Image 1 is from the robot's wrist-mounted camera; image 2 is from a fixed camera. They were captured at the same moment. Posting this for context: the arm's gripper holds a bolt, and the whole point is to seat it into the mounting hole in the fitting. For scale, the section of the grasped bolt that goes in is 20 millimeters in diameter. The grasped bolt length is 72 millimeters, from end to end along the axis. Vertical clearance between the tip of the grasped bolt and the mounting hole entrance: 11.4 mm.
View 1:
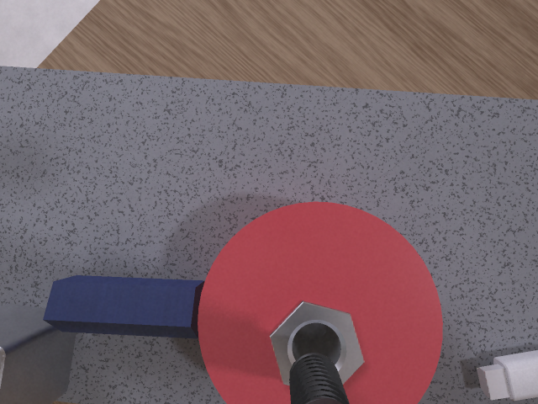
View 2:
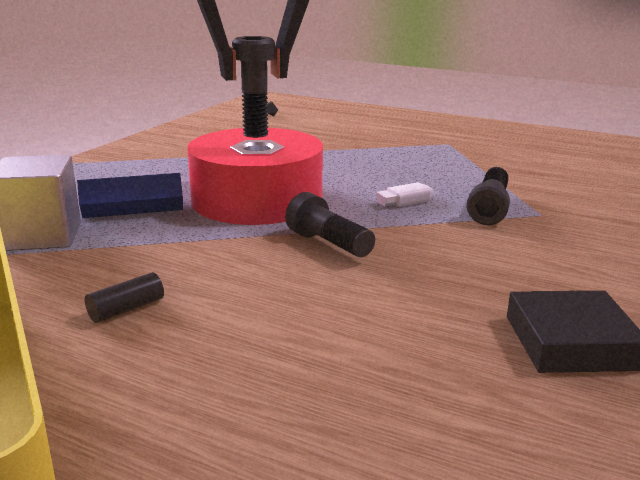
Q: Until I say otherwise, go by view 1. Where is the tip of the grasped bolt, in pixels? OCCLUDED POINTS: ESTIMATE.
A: (314,376)

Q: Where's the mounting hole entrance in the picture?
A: (316,349)

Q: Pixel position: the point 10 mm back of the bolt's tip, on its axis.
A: (316,389)

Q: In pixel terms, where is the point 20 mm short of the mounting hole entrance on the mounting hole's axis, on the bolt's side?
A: (322,370)

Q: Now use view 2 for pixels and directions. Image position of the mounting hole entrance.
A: (257,146)

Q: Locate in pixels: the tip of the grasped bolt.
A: (255,134)

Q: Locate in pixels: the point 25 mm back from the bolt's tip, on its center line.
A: (254,102)

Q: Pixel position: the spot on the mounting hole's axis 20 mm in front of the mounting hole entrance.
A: (256,121)

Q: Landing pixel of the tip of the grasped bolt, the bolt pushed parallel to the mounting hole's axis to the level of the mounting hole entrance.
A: (256,148)

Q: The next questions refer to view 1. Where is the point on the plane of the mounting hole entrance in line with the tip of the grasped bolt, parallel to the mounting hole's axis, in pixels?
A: (311,364)

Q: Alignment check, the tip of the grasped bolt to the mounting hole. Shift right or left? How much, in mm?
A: 3.5 mm right

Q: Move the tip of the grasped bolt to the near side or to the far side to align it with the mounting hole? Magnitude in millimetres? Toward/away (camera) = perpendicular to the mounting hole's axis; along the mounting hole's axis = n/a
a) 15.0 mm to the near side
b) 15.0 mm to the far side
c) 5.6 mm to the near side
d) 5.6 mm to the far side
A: c

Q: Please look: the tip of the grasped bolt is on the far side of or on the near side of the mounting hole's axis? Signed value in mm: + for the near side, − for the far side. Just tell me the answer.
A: -5.6

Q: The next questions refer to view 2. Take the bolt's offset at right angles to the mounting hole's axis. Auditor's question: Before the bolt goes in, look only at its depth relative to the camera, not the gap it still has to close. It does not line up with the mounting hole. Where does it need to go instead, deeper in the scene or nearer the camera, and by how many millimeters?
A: Deeper in the scene, 6.5 mm

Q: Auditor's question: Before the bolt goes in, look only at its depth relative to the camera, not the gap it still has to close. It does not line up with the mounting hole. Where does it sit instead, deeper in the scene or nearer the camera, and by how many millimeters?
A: Nearer the camera, 6.5 mm
